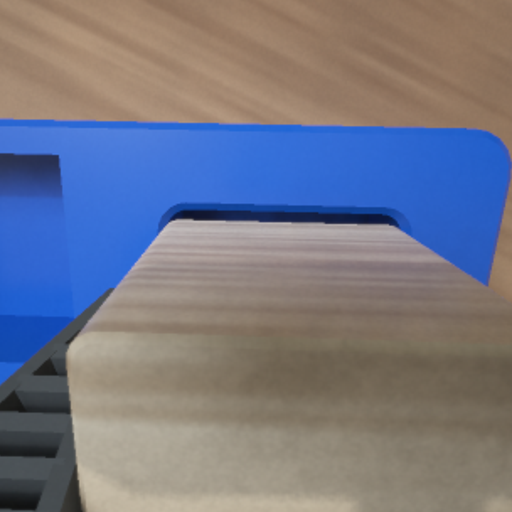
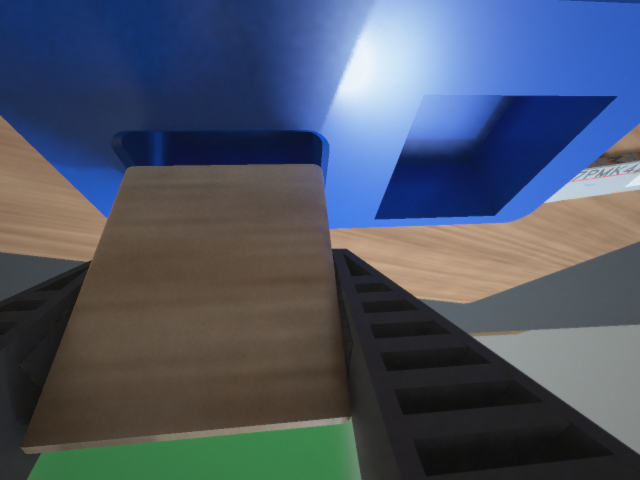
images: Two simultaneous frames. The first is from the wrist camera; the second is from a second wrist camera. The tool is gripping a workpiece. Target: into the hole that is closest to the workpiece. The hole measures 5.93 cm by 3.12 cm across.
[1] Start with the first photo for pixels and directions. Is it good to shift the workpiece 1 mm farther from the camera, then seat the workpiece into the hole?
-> Yes. It's already straight, so go ahead.
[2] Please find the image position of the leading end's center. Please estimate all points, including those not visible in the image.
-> x=279, y=278
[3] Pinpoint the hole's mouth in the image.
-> x=281, y=273
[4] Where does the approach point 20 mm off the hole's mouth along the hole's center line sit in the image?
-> x=288, y=301
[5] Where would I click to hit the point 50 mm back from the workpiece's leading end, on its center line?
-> x=305, y=388
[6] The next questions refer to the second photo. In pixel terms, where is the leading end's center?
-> x=235, y=194
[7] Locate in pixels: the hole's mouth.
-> x=232, y=175
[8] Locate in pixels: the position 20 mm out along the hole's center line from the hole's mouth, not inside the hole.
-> x=227, y=225
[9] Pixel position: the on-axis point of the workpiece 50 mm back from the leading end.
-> x=219, y=360
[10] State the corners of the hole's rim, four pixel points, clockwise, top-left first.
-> x=110, y=136, x=324, y=135, x=318, y=203, x=160, y=207
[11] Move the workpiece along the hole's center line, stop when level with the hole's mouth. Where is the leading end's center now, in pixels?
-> x=236, y=178
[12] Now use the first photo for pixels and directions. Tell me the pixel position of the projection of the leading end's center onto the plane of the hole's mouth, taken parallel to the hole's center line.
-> x=277, y=269
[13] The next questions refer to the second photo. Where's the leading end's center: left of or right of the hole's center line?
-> right
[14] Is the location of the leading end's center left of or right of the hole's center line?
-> right
